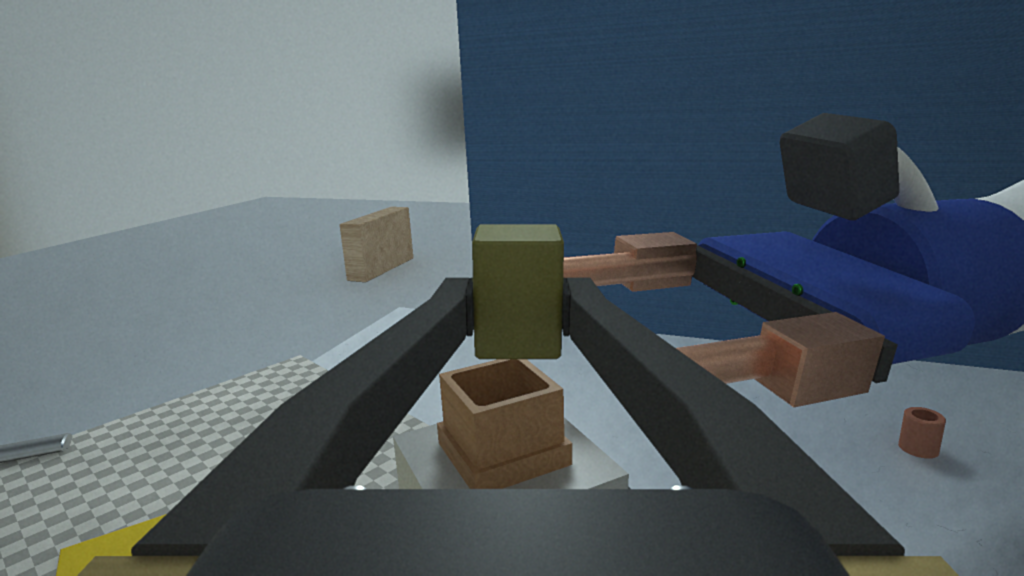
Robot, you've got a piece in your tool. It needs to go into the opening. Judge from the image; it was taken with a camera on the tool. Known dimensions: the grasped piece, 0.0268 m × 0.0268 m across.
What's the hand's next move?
Swing the piece's tail end 2° left, pivoting on its bottom. Turn it 26° counterclockwise, as seen from its tail end. Move the piece 7.0 mm left and 13.6 mm away from the camera. Then guide it straight in.
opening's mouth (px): (499, 380)
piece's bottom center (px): (518, 344)
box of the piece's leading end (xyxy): [477, 330, 558, 359]
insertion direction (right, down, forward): [0.04, 0.95, 0.31]
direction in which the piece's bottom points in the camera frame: [0.00, 0.96, 0.29]
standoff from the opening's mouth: 19.8 mm
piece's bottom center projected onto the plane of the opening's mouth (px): (520, 398)
